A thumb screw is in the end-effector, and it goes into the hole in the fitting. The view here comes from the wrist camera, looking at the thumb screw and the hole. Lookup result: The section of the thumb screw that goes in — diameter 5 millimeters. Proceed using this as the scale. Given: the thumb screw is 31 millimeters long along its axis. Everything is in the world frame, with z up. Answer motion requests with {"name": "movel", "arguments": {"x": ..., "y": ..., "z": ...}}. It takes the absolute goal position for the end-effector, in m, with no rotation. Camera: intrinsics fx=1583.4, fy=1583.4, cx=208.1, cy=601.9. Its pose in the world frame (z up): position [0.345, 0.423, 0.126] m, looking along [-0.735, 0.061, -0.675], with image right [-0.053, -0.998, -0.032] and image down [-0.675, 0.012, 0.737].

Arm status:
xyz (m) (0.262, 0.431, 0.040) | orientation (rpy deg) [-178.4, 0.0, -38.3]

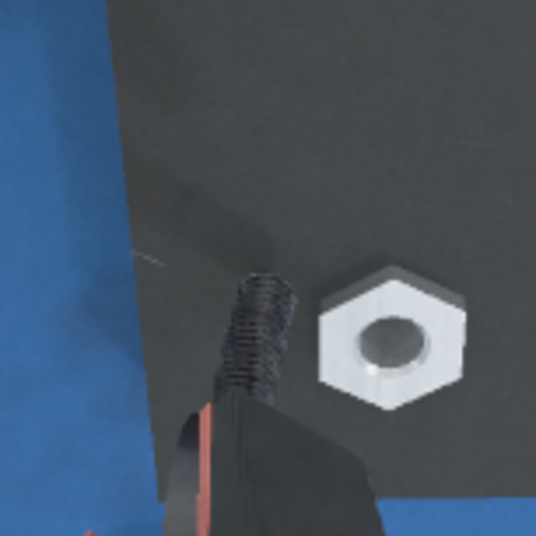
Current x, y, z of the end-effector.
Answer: (0.262, 0.431, 0.040)
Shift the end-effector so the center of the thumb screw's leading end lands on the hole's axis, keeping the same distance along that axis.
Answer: {"name": "movel", "arguments": {"x": 0.255, "y": 0.421, "z": 0.040}}
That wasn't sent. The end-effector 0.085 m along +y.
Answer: {"name": "movel", "arguments": {"x": 0.262, "y": 0.516, "z": 0.040}}
